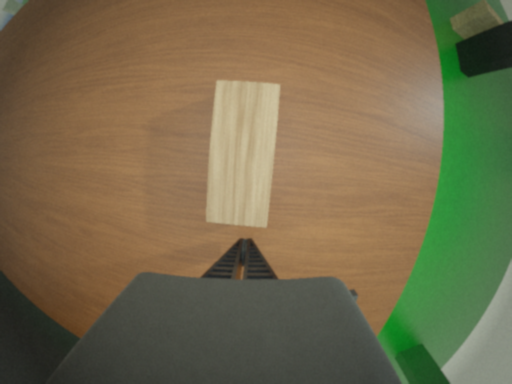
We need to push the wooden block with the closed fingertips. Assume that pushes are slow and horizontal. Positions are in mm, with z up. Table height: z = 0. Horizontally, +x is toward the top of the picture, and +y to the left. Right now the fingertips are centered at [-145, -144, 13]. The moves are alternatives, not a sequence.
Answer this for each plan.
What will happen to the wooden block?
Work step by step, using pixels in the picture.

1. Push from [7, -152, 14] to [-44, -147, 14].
Center of mass: [243, 153]
Path: [255, 45] to [248, 108]
Looking along the push, its line passes 1 mm left of the center of mass.
That leaves almost no lever to turn it.
Answer: It slides along with almost no turn.

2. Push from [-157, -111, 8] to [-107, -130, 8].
Center of mass: [243, 153]
Path: [206, 254] to [226, 196]
The line of the push goes through the center of mass.
That leaves almost no lever to turn it.
Answer: It slides along with almost no turn.

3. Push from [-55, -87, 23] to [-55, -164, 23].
Center of mass: [243, 153]
Path: [161, 126] to [274, 122]
Looking along the push, its line passes 20 mm left of the center of mass.
Pushing on the left turns it clockwise.
Answer: It slides, and turns clockwise by about 45° (seen from above).
